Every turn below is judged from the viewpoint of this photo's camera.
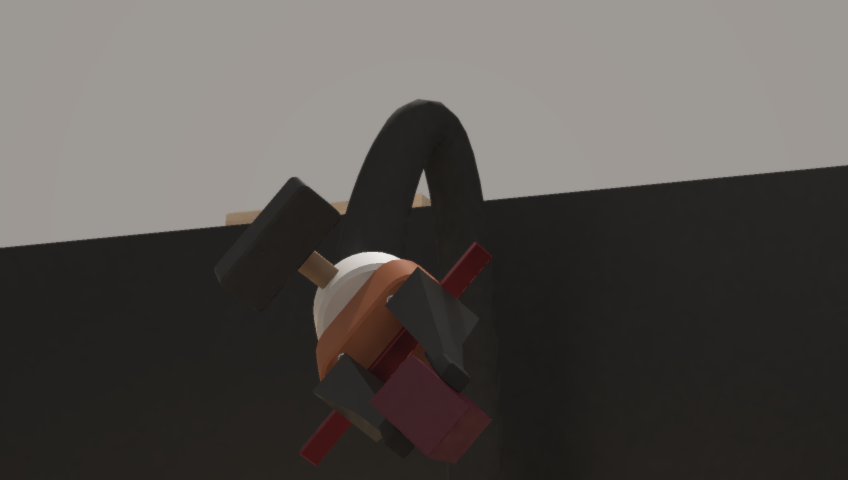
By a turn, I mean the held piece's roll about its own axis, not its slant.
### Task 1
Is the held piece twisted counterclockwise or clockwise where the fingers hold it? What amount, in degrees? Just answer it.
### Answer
counterclockwise, 0.2 degrees
